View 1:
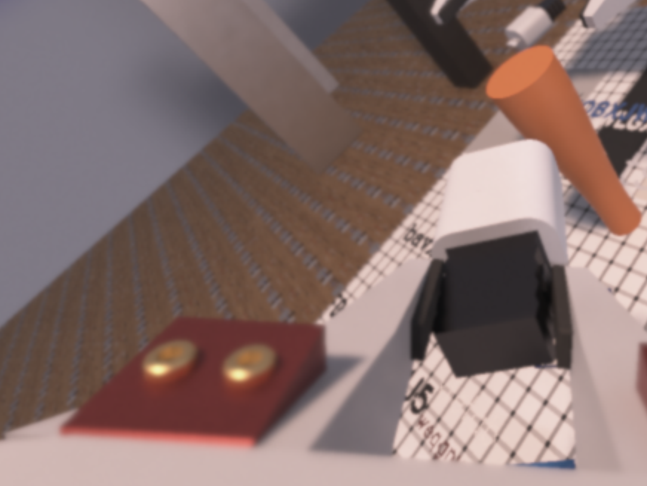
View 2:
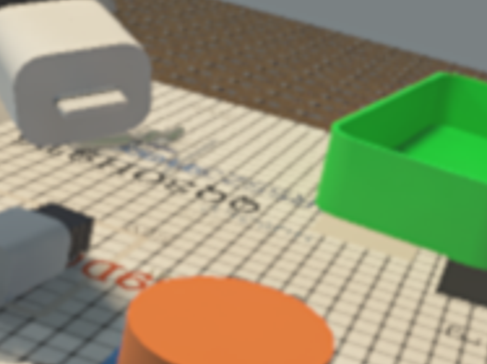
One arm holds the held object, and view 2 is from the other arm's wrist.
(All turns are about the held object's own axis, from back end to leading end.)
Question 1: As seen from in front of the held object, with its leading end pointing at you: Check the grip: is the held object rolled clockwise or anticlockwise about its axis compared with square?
clockwise
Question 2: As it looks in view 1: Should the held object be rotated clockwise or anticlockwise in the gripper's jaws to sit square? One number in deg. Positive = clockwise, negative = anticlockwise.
18
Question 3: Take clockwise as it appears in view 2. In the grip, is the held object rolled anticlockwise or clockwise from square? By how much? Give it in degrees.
clockwise, 18 degrees
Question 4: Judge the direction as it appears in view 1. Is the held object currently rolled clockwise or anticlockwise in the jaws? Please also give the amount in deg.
anticlockwise, 18 degrees
